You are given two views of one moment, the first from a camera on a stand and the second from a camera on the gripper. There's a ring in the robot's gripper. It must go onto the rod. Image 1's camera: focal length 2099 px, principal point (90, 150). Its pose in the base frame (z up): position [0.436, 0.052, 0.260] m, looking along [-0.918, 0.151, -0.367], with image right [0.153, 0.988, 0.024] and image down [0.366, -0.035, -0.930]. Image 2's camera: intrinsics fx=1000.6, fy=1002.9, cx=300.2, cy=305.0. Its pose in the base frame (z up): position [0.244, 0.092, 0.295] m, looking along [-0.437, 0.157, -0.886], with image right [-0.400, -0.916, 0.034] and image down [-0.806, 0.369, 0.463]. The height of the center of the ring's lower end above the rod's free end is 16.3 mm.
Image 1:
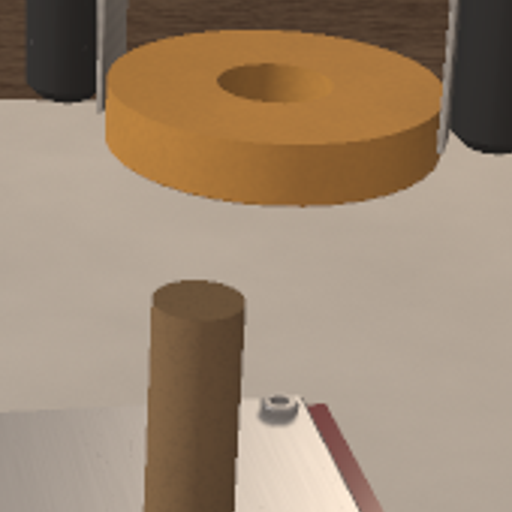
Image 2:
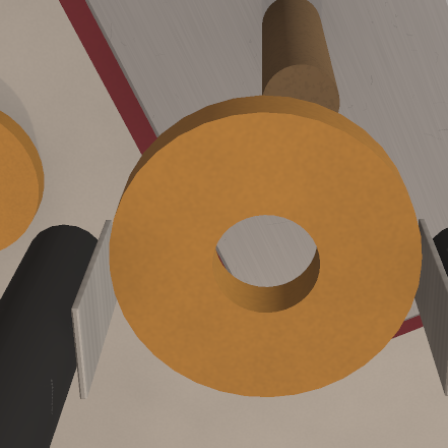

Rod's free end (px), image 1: (198, 299)
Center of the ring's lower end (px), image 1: (271, 142)
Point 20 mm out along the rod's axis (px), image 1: (205, 153)
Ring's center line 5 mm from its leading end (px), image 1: (274, 106)
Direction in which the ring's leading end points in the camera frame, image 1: [-0.02, 0.93, 0.37]
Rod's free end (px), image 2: (301, 103)
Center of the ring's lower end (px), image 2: (266, 241)
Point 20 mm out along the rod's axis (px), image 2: (306, 145)
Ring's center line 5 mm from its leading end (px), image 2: (266, 255)
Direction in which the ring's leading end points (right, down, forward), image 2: [-0.03, -0.46, 0.89]
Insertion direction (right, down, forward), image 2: [-0.03, -0.46, 0.89]
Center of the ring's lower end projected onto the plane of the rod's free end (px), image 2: (265, 199)
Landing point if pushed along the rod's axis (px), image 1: (265, 256)
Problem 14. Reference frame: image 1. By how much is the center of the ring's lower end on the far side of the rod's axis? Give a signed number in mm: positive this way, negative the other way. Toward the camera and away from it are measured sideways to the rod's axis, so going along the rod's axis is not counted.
14
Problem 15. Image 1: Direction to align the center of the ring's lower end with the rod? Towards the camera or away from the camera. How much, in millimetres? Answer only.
Towards, 14 mm
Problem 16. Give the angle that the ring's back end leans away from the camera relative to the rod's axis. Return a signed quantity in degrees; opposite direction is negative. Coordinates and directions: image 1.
0
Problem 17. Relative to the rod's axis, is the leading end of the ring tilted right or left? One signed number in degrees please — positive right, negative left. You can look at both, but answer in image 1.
0
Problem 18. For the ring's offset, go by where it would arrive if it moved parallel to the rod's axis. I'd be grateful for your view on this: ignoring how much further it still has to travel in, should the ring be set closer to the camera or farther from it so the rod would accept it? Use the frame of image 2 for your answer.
closer
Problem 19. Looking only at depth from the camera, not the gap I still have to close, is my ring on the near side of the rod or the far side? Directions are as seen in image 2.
It's on the far side.
